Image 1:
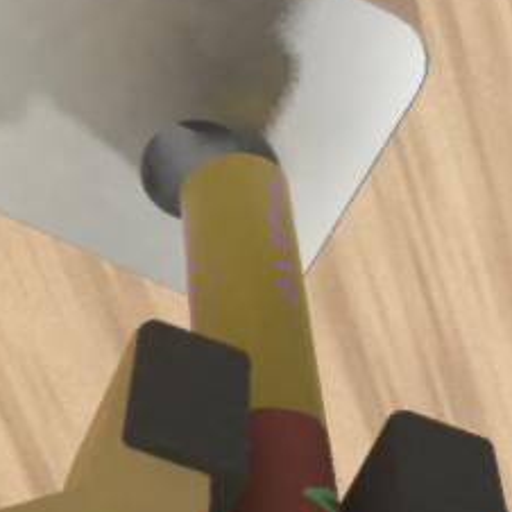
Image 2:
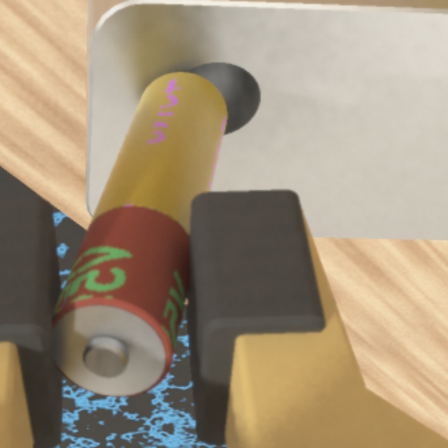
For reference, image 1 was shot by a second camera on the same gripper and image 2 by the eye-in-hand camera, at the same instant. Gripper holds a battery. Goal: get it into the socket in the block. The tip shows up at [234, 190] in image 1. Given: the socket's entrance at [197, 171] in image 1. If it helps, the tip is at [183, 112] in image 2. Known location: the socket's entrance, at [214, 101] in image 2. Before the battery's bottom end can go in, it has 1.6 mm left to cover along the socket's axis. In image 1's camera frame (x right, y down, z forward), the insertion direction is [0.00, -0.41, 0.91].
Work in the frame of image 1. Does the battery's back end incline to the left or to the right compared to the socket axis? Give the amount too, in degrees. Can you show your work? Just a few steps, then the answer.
Tip at [234, 190]
30 mm back along its center line: [265, 450]
If it were straight, that would be at [224, 373]
The difference has a component of 48.7 px to the right
At about 12.6 px/mm, that's 48.7 / 12.6 = 3.9 mm
Its back end leans asin(3.9 / 30) = 7° that way, so its tip points to the left
Answer: 7° right
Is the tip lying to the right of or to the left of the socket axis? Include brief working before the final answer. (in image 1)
Tip at [234, 190], socket at [197, 171]
Gap along the axis ≈ 1.6 mm
Pushed straight in, it lands at [234, 182]
Its miss has a component of 38.3 px to the right
Scale that way ≈ 10.4 px/mm
Offset = 38.3 / 10.4 = 3.7 mm
Answer: right
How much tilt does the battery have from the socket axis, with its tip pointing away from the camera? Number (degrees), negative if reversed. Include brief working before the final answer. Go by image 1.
Tip at [234, 190]
30 mm back along its center line: [265, 450]
If it were straight, that would be at [224, 373]
The difference has a component of 83.9 px further from the camera
At about 10.41 px/mm, that's 83.9 / 10.41 = 8.1 mm
Its back end leans asin(8.1 / 30) = 16° that way, so its tip points nearer to the camera
Answer: -16
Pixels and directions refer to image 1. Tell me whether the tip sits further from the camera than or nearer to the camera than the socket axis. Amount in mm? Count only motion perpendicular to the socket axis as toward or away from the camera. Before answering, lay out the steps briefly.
Image 1: tip at [234, 190], socket at [197, 171]
Image 2: tip at [183, 112], socket at [214, 101]
Let g be the gap along the axis, d the offset away from image 1's camera, and s the offset to the right in image 1
s ≈ 3.7 mm
In image 1 it looks 1.4 mm out along the axis: 0.47 g + 0.88 d - 0.02 s = 1.4
In image 2 it looks 0.7 mm out along the axis: 0.62 g - 0.77 d + 0.12 s = 0.7
Solving: g = 1.5 mm, d = 0.9 mm
Answer: 0.9 mm further
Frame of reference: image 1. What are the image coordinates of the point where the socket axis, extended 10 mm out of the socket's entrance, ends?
[192, 223]
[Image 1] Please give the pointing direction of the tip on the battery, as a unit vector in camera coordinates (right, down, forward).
[-0.11, -0.64, 0.76]
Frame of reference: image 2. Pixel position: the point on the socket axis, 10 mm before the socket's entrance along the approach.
[222, 156]
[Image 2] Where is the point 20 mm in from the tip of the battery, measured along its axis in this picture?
[155, 199]
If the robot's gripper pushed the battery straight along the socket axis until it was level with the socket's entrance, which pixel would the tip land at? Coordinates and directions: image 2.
[182, 104]
